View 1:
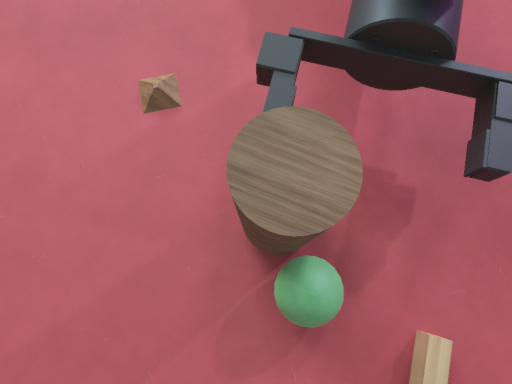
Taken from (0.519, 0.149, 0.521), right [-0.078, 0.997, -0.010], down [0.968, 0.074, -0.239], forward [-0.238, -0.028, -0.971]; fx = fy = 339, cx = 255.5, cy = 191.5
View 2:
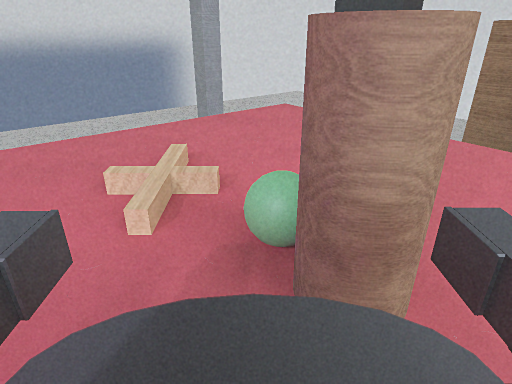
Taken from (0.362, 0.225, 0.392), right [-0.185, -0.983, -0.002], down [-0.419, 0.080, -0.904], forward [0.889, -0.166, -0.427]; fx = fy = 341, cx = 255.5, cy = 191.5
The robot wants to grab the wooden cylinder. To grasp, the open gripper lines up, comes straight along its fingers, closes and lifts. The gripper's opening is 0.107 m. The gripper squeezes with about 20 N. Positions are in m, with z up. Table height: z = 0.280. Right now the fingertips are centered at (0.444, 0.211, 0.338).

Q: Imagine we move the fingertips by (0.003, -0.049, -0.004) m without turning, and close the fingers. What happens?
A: The fingers miss it, and close on air.

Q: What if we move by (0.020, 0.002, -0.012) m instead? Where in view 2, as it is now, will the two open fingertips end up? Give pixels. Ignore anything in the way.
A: (87, 235) and (387, 232)

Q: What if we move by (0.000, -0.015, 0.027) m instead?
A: (102, 143) and (508, 141)

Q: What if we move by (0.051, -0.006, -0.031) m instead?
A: (130, 233) and (359, 231)
